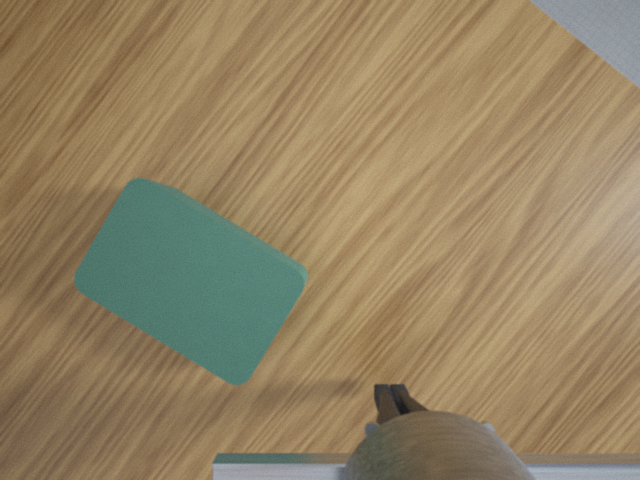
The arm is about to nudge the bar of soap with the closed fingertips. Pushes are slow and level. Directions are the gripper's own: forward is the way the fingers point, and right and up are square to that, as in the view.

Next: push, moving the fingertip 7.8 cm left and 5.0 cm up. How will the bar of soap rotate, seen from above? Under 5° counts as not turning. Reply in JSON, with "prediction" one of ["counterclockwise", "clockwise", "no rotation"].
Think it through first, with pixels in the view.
The push goes from [389, 391] to [234, 294].
In the view, it goes mostly left.
The center of mass is at [199, 277].
The push's line passes through the center of mass.
Pushing left, through the center of mass, slides it with almost no turn.
Answer: {"prediction": "no rotation"}

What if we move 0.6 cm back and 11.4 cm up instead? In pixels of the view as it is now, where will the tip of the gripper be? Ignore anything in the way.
[389, 161]

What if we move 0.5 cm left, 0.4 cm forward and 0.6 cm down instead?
[377, 398]
